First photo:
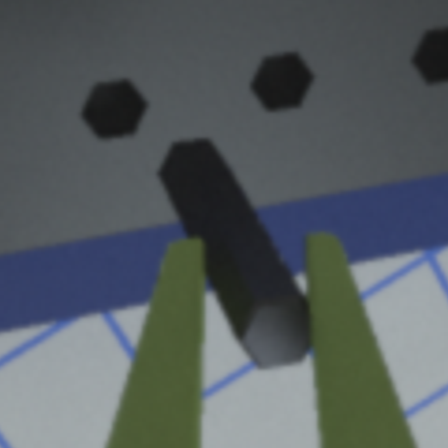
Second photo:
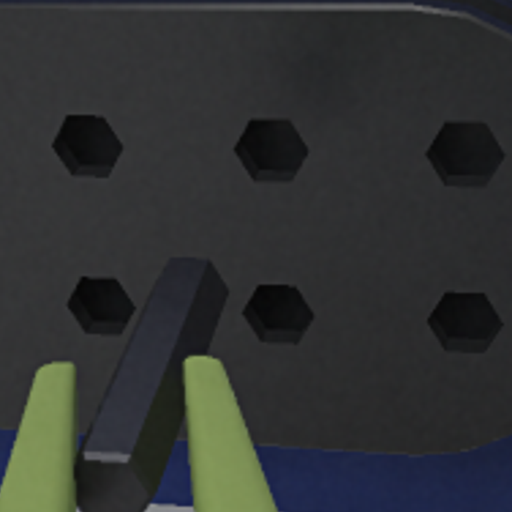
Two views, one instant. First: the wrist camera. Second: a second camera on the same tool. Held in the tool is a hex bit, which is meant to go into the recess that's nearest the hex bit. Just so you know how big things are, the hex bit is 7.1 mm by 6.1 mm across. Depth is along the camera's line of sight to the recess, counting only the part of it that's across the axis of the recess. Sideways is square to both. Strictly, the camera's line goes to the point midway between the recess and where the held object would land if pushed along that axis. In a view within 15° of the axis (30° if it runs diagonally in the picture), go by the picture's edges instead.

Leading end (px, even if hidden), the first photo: (192, 167)
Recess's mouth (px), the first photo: (114, 109)
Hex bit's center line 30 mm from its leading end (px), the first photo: (264, 304)
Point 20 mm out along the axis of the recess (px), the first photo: (152, 175)
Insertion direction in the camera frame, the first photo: [-0.28, -0.33, 0.90]
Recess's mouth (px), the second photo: (271, 150)
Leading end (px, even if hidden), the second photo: (191, 286)
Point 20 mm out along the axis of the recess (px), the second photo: (233, 226)
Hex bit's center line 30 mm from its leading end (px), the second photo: (123, 455)
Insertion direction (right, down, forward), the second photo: [0.24, -0.39, 0.89]
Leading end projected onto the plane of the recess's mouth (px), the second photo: (246, 177)
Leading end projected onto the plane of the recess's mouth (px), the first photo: (135, 80)

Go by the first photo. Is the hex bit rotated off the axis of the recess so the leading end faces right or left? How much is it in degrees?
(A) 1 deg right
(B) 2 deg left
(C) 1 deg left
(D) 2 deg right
D

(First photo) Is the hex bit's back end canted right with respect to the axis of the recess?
No

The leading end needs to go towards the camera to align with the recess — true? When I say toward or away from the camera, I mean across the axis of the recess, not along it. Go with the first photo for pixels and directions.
No
